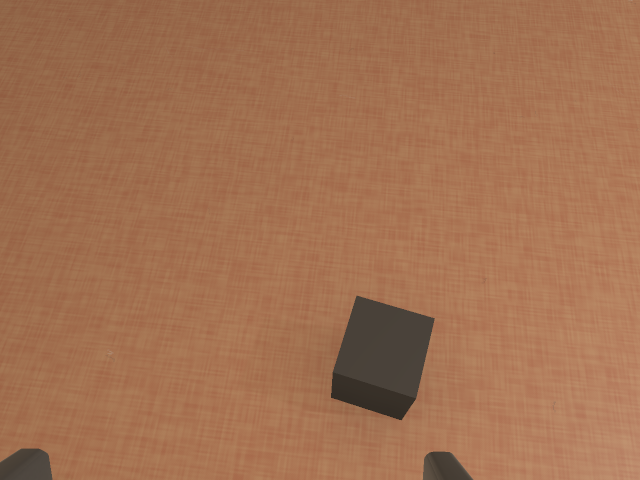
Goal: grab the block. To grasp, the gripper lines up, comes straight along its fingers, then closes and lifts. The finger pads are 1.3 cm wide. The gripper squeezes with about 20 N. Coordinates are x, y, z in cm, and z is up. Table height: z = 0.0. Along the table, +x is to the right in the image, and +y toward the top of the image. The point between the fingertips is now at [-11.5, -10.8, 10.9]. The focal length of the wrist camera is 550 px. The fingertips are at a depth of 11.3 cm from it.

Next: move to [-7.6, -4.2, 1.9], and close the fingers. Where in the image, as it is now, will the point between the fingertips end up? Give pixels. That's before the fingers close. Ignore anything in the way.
[374, 321]

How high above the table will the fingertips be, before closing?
1.9 cm

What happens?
It's held firmly, and lifts cleanly.
